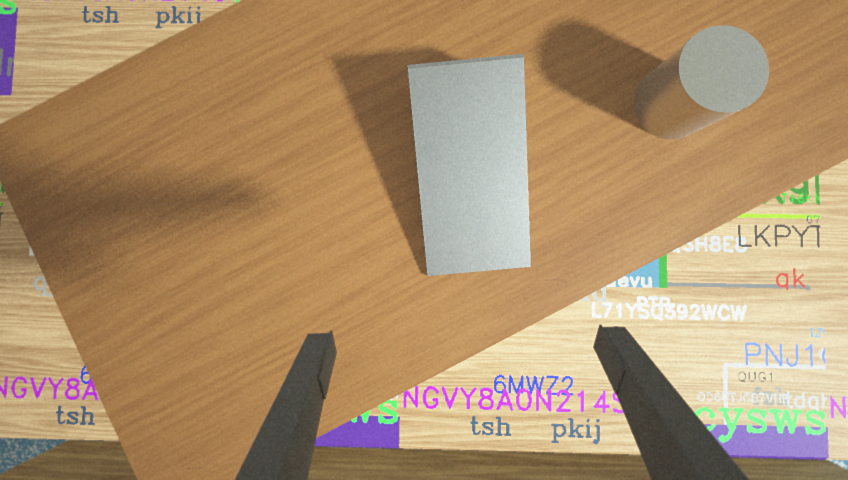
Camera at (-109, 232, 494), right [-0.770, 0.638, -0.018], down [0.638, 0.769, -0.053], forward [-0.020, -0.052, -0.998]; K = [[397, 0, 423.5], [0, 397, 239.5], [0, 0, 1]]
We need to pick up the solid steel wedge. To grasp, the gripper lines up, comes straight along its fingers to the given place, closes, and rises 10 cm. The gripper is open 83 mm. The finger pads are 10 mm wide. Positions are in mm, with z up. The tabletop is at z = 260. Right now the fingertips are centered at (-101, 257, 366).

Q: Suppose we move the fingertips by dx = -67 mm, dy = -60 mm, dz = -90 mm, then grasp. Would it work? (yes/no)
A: yes

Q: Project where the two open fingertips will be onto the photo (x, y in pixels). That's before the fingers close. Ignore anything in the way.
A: (398, 147) and (548, 143)

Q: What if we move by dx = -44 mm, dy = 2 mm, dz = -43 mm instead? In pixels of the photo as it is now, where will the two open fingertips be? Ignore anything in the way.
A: (441, 259) and (636, 254)

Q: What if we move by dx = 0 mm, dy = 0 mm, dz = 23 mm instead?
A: (313, 359) and (632, 352)

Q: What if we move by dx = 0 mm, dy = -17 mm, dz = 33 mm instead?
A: (258, 314) and (606, 306)

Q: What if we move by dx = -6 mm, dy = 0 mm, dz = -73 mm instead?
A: (378, 305) and (544, 301)

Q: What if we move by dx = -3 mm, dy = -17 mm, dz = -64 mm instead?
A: (349, 283) and (521, 279)

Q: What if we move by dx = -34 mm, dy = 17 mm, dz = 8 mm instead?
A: (452, 318) and (734, 312)

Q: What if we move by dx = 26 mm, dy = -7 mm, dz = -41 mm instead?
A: (300, 348) and (497, 344)

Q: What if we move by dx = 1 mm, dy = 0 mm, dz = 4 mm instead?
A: (330, 345) and (599, 339)
